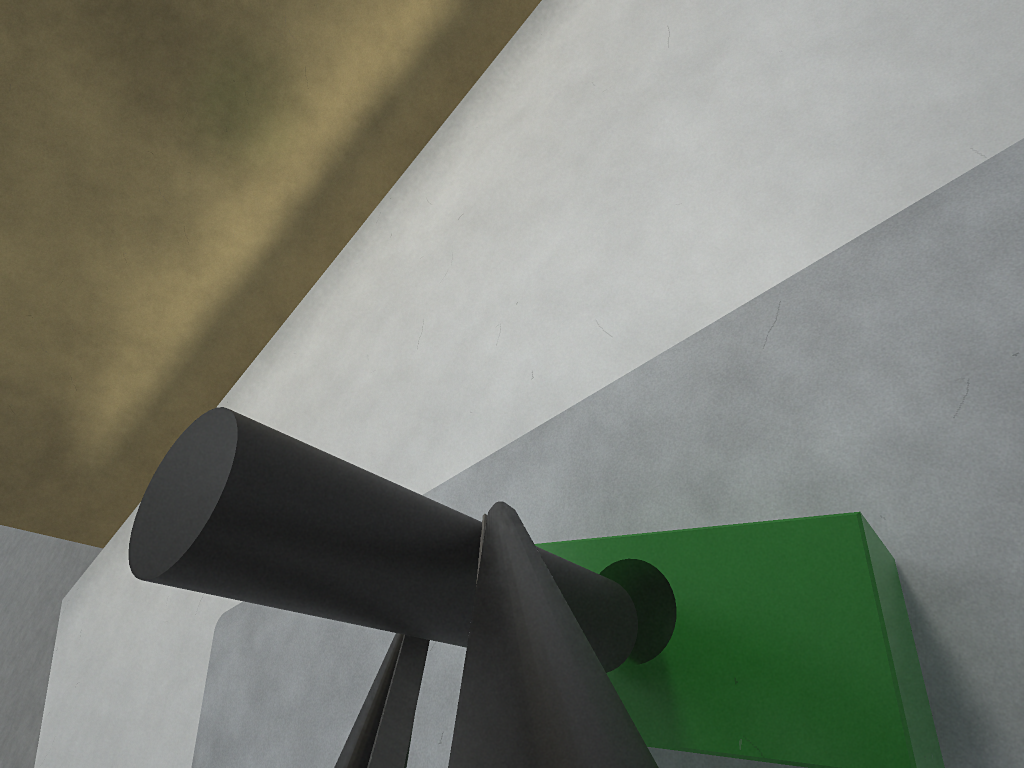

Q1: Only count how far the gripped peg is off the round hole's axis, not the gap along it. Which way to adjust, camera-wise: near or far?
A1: Near.
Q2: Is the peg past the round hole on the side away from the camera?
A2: Yes
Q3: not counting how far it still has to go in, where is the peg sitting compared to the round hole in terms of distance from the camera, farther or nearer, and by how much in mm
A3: farther, 2 mm
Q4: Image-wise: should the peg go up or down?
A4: Up
